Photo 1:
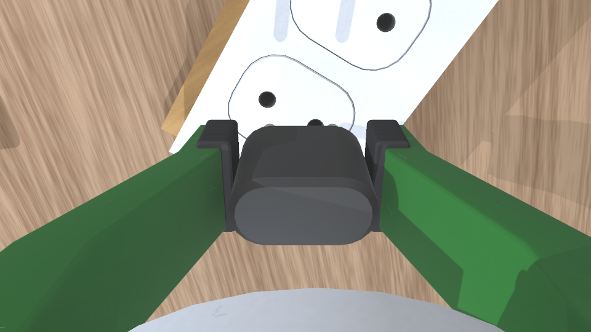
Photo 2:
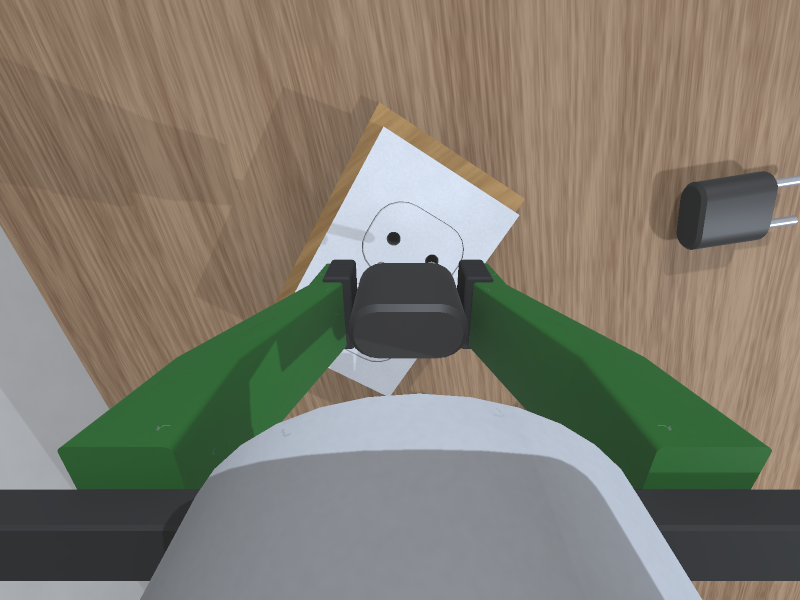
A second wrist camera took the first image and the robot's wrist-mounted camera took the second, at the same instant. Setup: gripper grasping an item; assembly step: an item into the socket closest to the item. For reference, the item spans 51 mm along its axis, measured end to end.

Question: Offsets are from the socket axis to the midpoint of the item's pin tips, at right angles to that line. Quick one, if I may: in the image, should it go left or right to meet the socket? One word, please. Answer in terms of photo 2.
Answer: right

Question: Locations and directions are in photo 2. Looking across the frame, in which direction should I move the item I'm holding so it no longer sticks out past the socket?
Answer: To the right.

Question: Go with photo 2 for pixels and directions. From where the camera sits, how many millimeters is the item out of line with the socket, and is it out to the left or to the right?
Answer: 3.3 mm, to the left

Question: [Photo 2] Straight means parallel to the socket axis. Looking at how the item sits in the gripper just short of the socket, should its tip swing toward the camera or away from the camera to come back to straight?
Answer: Its tip should swing 2° away from the camera.

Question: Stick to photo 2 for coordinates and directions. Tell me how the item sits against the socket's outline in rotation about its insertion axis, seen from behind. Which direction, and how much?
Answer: Counterclockwise, 31 degrees

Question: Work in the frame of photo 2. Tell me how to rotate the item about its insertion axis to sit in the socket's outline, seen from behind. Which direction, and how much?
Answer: Clockwise, 31 degrees

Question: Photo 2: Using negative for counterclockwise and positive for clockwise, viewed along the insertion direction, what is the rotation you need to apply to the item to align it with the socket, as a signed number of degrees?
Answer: +31°

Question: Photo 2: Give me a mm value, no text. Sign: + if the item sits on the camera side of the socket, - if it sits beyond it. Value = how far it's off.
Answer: -1.2

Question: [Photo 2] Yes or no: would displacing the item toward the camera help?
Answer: Yes
